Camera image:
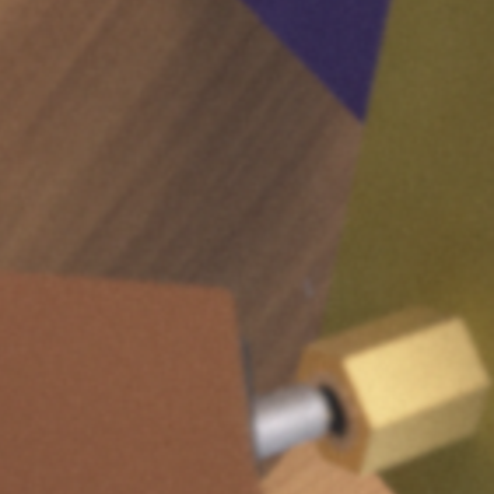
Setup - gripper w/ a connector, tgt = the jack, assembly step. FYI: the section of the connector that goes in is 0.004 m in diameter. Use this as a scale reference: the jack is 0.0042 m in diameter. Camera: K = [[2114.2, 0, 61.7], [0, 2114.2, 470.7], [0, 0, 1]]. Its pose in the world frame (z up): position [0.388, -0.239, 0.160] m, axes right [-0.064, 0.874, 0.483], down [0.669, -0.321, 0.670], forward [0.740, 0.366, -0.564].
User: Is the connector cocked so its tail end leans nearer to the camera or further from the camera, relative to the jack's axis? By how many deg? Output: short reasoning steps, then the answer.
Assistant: If it were straight, the connector would be seen about 62° from end-on
It's seen about 59° from end-on
Its tail end leans 62 - 59 = 3° nearer to the camera, so its tip points further from the camera
Answer: 3 deg nearer
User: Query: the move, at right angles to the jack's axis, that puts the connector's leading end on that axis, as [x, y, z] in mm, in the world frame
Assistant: [5.4, 0.0, -3.2]
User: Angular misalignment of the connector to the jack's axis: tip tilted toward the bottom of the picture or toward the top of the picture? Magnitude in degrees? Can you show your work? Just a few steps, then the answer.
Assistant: Tip at [315, 408]
10 mm back along its center line: [192, 449]
If it were straight, that would be at [191, 454]
The difference has a component of 3.6 px toward the top of the picture
At about 14.88 px/mm, that's 3.6 / 14.88 = 0.2 mm
Its tail end leans asin(0.2 / 10) = 1° that way, so its tip points toward the bottom of the picture
Answer: 1 deg down
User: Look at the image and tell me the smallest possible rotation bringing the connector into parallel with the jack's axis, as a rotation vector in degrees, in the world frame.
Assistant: [0, 0, 3]
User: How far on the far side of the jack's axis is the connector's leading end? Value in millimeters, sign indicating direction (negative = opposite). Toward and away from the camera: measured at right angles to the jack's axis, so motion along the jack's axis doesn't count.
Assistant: -6.2
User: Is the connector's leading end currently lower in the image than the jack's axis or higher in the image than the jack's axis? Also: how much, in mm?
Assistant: 0.6 mm higher
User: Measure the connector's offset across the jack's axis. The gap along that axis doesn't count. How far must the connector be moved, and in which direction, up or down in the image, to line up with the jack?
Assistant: 0.6 mm down
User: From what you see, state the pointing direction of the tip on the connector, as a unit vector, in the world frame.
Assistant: [0.04, 1.00, 0.00]
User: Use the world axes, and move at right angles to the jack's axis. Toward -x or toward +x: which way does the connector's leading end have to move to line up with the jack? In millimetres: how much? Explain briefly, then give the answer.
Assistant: Move toward the bottom of the picture ≈ 0.6 mm, along [0.59, 0.00, 0.81]
Move further from the camera ≈ 6.2 mm, along [0.81, 0.00, -0.59]
x: 0.6 × 0.59 + 6.2 × 0.81 = 5.4 mm
Answer: 5.4 mm +x
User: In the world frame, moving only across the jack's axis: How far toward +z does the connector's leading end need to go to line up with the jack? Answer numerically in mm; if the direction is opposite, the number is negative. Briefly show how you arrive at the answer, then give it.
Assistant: Move toward the bottom of the picture ≈ 0.6 mm, along [0.59, 0.00, 0.81]
Move further from the camera ≈ 6.2 mm, along [0.81, 0.00, -0.59]
z: 0.6 × 0.81 + 6.2 × -0.59 = -3.2 mm
Answer: -3.2
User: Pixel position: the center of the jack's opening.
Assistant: [332, 411]
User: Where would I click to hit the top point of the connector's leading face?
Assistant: [308, 389]
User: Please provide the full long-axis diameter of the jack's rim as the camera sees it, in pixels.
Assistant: 58
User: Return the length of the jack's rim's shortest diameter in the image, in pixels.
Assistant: 28
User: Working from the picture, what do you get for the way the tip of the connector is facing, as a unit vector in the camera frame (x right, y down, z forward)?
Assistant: [0.87, -0.29, 0.40]
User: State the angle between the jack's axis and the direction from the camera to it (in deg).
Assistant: 61
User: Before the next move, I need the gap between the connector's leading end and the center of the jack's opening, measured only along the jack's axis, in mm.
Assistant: 4.6
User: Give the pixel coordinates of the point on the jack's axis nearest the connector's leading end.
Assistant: [279, 431]
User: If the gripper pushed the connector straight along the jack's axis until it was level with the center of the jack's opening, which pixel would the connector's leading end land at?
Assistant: [369, 387]
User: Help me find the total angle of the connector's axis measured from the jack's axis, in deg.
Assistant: 3
